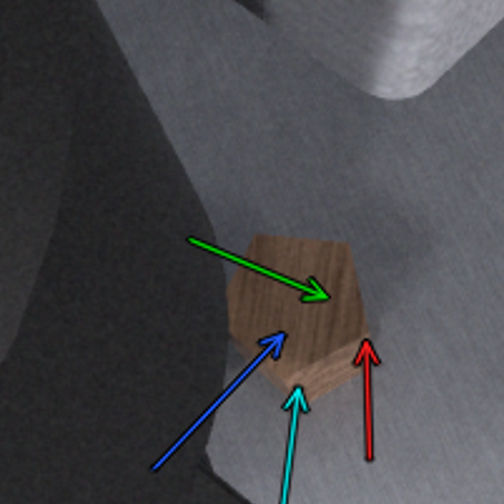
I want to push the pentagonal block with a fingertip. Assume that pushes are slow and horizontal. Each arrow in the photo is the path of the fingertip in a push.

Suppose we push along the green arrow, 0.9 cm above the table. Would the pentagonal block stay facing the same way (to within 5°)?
No
